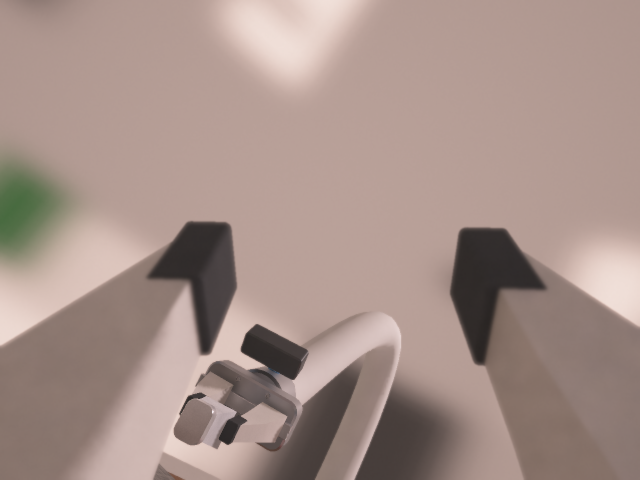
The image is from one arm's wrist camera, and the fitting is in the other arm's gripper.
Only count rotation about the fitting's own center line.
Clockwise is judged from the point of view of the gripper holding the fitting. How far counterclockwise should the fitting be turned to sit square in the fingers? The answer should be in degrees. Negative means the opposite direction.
3
